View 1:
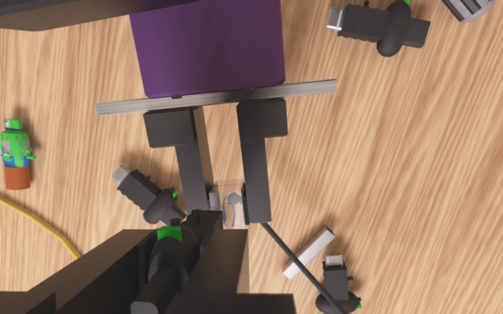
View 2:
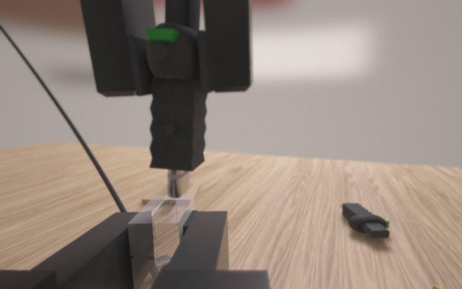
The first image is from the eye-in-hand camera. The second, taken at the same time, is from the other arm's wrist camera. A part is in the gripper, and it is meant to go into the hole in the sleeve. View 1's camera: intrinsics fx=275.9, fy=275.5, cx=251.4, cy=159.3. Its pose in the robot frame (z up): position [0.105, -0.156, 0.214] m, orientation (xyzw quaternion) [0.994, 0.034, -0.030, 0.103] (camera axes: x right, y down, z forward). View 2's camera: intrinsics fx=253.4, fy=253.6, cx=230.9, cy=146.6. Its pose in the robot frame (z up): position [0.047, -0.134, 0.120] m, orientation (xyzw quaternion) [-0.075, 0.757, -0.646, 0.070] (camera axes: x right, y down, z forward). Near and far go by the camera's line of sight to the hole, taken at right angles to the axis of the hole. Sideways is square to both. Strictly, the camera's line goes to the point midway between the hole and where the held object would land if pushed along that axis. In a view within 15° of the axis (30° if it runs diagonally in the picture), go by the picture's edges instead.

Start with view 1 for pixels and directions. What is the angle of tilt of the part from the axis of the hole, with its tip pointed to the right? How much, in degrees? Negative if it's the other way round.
4
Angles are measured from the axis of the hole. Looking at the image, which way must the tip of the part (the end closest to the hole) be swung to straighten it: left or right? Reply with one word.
left
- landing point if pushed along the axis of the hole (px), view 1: (216, 214)
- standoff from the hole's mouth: 6.0 mm
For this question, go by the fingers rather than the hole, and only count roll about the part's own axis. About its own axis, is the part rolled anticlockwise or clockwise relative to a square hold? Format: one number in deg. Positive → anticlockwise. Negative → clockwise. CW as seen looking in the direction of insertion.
0
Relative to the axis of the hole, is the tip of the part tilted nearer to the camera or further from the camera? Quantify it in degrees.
nearer, 3 deg
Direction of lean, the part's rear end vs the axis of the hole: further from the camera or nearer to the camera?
further
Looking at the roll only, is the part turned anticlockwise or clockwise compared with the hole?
clockwise
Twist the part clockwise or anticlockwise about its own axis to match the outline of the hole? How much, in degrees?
anticlockwise, 4 deg
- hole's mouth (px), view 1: (227, 215)
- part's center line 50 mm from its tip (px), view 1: (171, 289)
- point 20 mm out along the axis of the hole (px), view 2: (160, 152)
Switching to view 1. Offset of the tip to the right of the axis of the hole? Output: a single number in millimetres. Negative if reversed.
-5.6
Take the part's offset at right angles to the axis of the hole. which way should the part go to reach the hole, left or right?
right
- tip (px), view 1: (214, 219)
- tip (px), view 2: (178, 192)
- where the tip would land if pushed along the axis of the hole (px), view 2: (179, 208)
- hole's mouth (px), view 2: (165, 207)
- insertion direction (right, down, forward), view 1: [0.04, -0.20, 0.98]
